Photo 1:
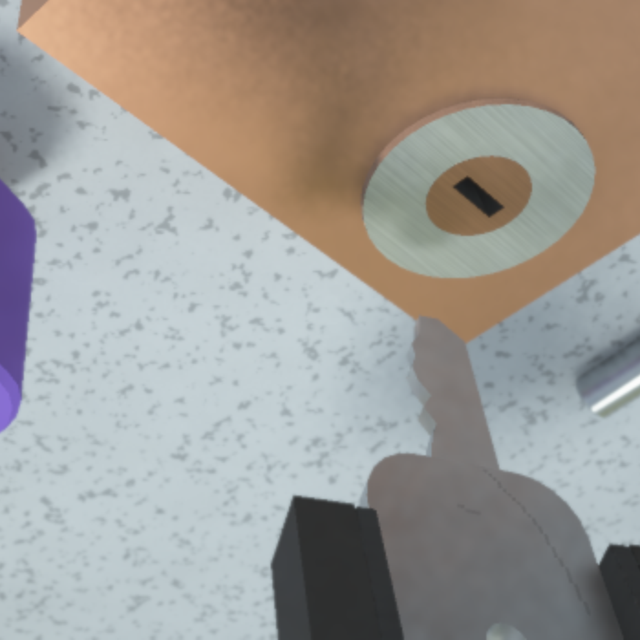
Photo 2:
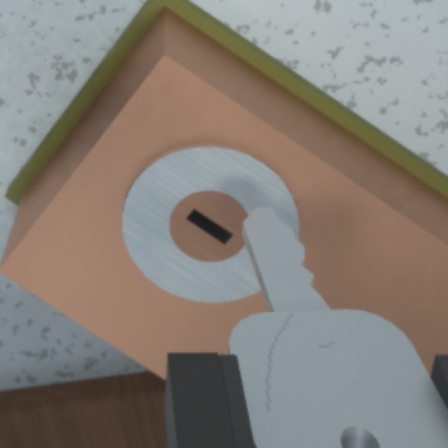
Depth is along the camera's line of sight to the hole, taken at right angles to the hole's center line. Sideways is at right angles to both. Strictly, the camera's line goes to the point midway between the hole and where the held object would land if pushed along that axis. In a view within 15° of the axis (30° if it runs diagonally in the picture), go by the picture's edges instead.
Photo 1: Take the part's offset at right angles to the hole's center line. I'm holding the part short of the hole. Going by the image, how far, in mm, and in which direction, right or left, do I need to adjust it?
12.1 mm, right

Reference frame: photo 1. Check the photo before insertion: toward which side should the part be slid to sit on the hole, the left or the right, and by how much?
The right, 12.1 mm

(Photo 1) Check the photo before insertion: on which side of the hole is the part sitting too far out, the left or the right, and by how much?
The left, 12.1 mm

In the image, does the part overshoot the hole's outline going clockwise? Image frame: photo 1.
No.

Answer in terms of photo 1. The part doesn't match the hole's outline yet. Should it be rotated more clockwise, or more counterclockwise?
It should be rotated more clockwise.

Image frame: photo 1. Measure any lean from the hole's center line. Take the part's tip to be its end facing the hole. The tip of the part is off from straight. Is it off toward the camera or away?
away

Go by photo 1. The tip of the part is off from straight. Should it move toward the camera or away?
toward

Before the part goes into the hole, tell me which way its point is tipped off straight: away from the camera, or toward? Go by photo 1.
Away

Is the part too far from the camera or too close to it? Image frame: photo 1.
Too far from the camera, by 4.9 mm.

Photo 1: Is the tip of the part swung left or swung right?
It's swung right.

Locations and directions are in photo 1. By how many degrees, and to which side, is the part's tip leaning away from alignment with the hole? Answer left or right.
4.3 degrees, right

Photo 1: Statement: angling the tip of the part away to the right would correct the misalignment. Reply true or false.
false
